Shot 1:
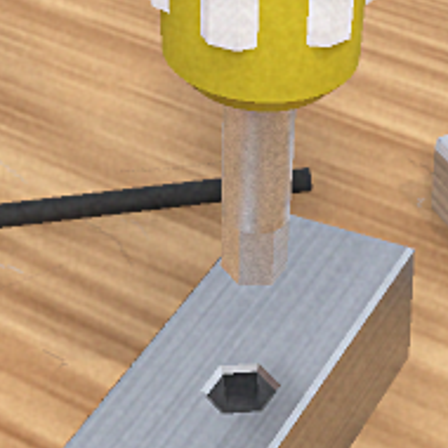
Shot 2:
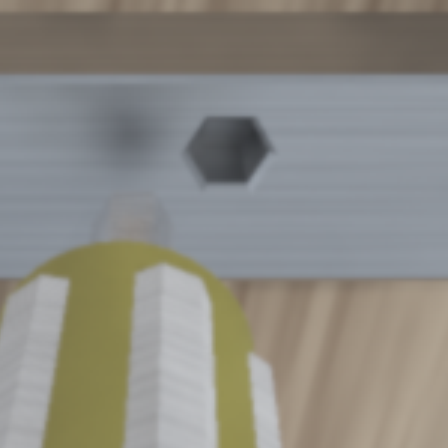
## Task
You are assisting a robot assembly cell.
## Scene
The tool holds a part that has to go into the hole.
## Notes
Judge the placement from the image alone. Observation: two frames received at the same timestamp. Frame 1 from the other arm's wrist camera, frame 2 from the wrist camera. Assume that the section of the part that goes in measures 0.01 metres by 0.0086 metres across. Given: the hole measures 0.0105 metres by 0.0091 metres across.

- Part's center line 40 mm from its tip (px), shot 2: (120, 388)
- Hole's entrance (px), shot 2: (229, 155)
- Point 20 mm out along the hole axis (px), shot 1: (231, 281)
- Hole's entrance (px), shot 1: (240, 388)

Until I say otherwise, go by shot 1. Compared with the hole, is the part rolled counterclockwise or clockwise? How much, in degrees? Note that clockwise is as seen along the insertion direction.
0°
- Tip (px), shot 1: (253, 270)

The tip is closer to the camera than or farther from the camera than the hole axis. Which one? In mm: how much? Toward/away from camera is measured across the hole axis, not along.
Farther, 12 mm

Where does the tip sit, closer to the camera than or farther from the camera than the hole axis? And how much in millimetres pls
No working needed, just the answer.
Farther, 12 mm

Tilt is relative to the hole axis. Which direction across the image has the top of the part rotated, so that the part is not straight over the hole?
Right

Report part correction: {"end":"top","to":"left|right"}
{"end":"top","to":"left"}
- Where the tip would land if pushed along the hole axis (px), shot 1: (258, 333)
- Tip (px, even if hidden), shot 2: (133, 222)
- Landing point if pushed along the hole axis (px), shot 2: (131, 178)
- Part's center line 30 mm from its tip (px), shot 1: (260, 82)

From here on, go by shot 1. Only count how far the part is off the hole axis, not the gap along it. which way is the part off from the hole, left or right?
right

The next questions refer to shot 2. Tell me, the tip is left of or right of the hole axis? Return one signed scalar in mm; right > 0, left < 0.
-13

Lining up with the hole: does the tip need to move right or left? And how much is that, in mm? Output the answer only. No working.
Right, 13 mm
